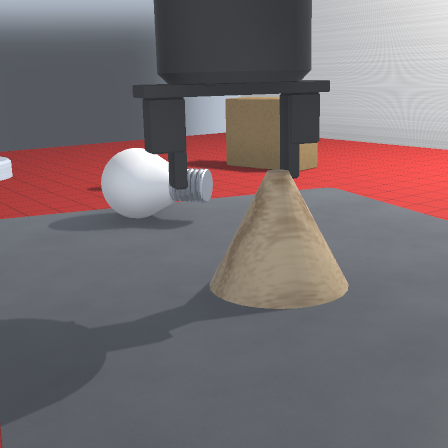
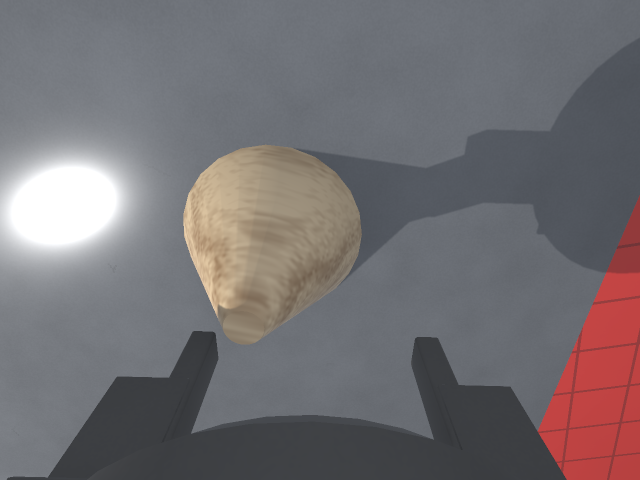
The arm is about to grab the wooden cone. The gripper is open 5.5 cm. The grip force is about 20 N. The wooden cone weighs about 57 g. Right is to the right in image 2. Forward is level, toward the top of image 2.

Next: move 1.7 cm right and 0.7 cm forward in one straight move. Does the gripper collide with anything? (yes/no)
yes

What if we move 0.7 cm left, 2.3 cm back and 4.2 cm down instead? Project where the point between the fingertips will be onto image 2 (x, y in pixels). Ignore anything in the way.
[299, 321]

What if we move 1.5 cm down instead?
[316, 314]

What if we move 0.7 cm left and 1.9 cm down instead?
[296, 306]

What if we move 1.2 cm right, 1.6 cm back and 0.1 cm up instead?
[356, 390]

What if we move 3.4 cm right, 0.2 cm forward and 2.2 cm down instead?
[418, 297]

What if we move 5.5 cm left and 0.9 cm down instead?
[137, 326]

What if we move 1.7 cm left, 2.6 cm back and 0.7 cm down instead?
[265, 392]
